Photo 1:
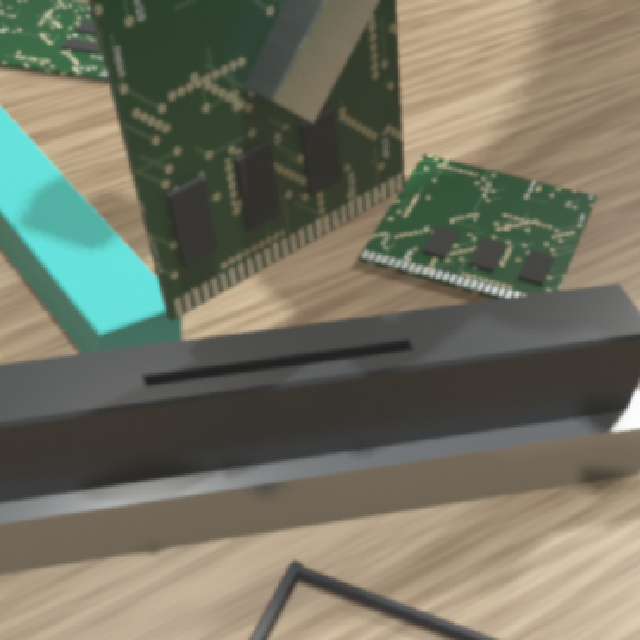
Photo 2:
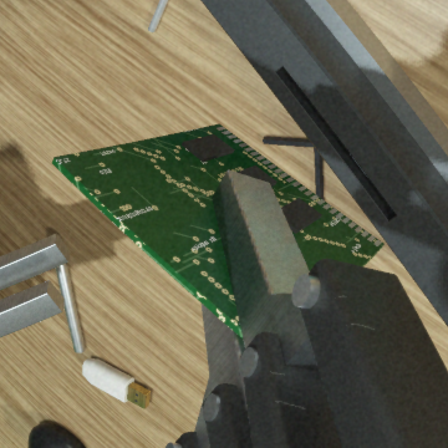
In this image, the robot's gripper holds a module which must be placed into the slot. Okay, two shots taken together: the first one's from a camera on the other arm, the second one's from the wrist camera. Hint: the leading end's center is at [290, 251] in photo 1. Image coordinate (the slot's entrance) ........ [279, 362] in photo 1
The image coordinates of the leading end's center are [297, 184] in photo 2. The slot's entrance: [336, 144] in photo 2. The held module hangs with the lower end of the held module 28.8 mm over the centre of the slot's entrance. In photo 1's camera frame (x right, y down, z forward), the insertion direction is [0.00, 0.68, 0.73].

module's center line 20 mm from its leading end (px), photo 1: [277, 155]
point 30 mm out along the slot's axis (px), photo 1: [290, 242]
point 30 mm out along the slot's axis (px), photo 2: [299, 183]
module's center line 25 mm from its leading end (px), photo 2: [251, 206]
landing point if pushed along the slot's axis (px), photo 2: [333, 146]
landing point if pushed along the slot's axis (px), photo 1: [281, 366]
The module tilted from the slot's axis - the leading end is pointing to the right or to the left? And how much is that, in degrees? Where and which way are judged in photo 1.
11 degrees right
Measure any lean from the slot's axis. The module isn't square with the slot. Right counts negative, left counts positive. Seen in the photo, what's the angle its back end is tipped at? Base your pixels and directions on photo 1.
11°
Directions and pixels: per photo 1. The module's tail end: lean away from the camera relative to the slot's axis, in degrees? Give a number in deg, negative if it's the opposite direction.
1
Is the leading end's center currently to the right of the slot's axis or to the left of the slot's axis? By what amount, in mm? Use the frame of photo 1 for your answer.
0.3 mm right
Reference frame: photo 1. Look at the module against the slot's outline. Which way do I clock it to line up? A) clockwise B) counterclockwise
A
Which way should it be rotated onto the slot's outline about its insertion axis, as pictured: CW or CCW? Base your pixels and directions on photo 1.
CW
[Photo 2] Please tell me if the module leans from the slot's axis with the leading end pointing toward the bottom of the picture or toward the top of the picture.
down
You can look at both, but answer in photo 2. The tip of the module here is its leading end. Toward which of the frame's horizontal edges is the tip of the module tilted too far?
Toward the bottom edge
